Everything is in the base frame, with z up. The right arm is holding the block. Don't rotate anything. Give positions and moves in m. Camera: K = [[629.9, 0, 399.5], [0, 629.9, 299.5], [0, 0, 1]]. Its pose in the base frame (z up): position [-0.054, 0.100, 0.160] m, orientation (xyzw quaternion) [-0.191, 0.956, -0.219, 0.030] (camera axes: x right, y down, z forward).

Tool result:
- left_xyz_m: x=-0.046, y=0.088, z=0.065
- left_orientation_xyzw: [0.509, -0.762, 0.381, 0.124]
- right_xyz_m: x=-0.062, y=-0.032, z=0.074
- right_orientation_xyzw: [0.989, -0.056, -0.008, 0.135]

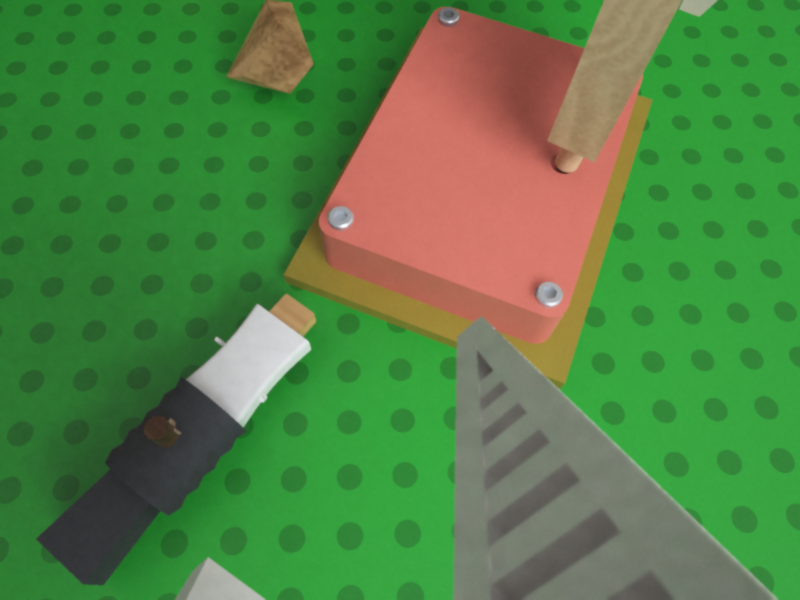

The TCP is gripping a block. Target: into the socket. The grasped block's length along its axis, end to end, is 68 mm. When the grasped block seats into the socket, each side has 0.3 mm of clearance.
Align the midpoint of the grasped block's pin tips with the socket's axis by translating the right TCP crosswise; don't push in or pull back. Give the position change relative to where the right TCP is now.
x=0.003, y=-0.002, z=0.000
